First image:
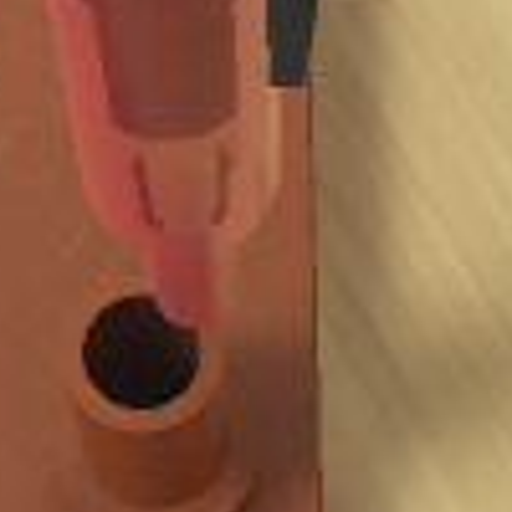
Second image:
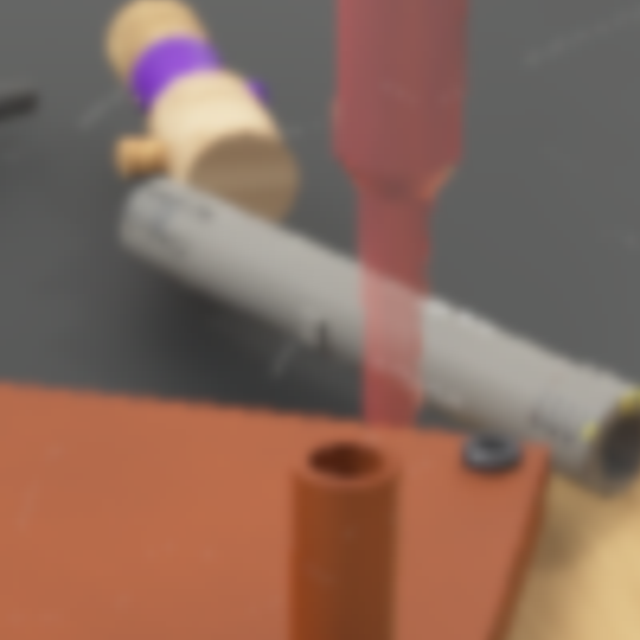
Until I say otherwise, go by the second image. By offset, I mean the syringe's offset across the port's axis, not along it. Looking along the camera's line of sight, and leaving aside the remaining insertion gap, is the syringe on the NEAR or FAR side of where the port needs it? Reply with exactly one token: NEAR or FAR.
FAR
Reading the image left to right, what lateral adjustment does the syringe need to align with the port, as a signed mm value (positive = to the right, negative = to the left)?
-3.5 mm
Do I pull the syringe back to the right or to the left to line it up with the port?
left
